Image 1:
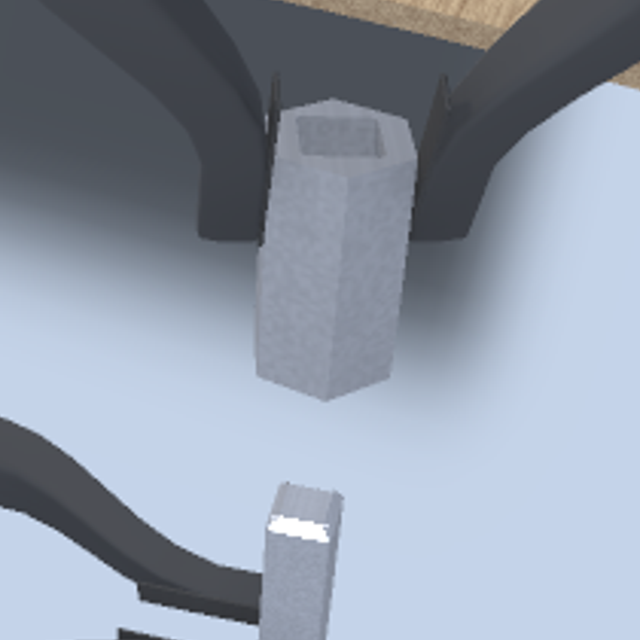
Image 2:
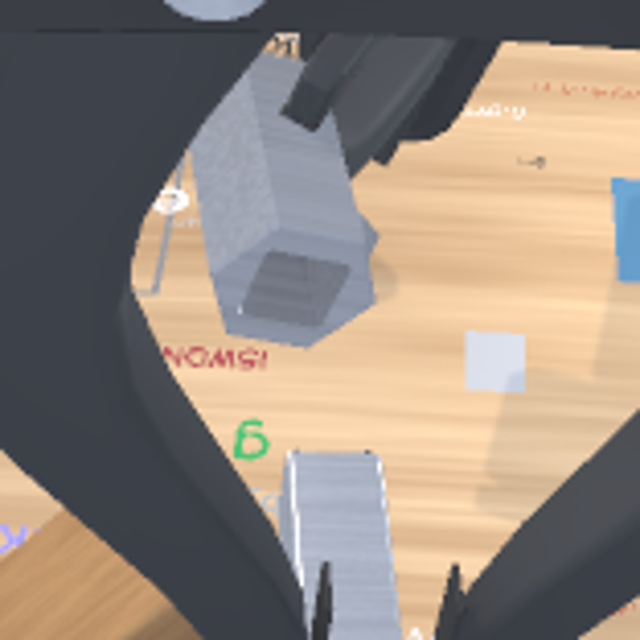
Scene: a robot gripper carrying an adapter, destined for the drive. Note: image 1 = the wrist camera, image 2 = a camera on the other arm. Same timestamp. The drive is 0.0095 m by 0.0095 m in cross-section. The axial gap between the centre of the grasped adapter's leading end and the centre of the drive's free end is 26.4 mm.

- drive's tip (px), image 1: [306, 504]
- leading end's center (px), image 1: [320, 355]
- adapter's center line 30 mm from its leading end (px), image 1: [339, 150]
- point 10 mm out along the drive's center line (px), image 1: [310, 454]
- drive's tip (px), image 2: [328, 473]
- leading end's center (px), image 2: [294, 289]
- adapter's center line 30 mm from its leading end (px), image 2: [259, 119]
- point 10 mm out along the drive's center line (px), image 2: [320, 400]
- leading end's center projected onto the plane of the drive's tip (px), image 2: [311, 473]
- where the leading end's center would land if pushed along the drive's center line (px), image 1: [308, 496]
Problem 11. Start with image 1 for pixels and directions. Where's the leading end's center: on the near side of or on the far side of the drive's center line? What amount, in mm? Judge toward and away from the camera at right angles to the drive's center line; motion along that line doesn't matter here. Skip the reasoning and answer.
far side, 2 mm
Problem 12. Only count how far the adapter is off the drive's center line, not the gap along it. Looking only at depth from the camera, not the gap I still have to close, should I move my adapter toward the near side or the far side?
Toward the near side.
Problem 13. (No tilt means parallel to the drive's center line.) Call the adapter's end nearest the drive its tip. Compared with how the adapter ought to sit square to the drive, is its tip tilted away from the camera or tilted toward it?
Toward it
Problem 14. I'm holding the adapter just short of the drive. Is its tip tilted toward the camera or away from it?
Toward the camera.
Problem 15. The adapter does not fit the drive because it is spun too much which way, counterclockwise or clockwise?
counterclockwise
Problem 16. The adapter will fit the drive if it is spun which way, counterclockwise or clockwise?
clockwise
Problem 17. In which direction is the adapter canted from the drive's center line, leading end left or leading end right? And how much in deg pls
left, 1°
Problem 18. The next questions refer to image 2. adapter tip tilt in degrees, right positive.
4
